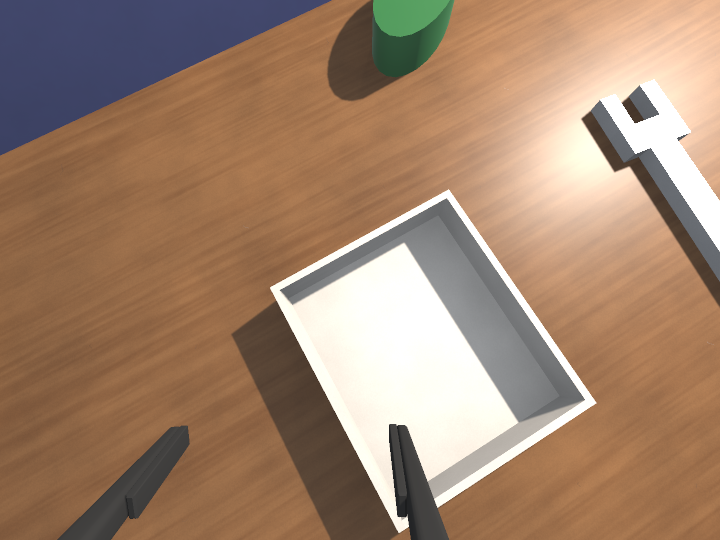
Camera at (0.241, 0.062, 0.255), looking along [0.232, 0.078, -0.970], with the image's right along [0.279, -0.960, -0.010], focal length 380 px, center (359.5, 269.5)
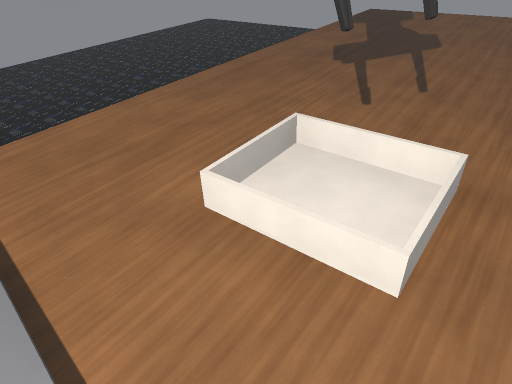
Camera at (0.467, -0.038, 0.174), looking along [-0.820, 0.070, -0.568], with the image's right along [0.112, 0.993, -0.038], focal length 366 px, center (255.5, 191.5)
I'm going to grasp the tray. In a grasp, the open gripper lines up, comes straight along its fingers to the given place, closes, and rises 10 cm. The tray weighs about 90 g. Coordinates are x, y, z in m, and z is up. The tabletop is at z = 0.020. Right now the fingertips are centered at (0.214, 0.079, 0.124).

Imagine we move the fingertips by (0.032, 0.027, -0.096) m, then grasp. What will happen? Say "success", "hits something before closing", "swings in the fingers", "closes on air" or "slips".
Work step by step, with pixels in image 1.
Open fingertips: (240, 335) and (348, 334)
Their height above the table: 0.008 m
Way in: clear.
The fingers overlap it by 0.025 m from their tips.
Width at the pads: 0.013 m
Once gripped, the pads press on it head-on.
Weight: about 90 g
Center of mass: (421, 344)
The pads can hold that.
Answer: success
